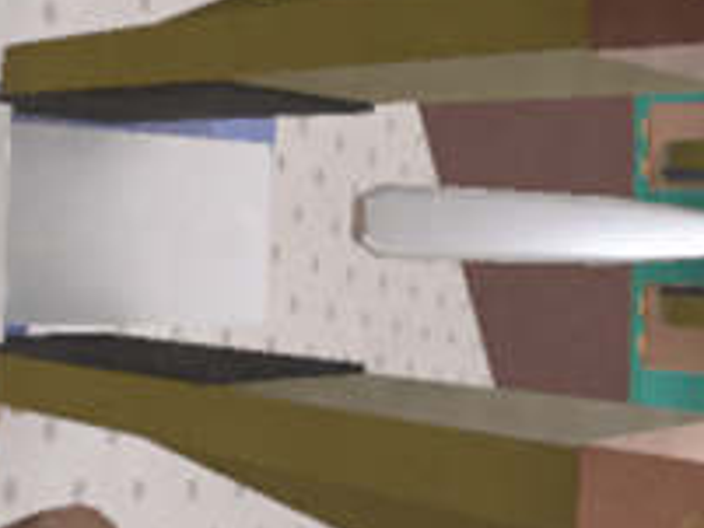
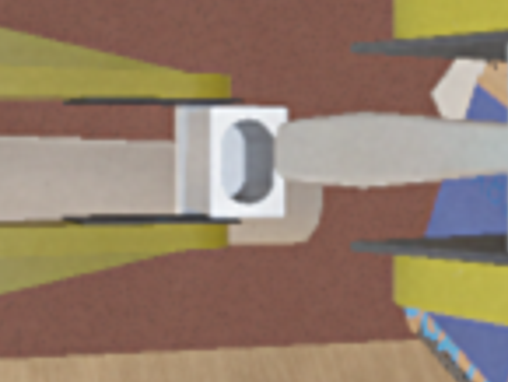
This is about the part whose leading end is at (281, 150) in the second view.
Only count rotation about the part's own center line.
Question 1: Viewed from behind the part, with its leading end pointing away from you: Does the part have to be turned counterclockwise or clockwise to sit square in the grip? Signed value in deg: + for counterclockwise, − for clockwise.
0.0

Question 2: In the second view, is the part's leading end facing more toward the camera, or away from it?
Away
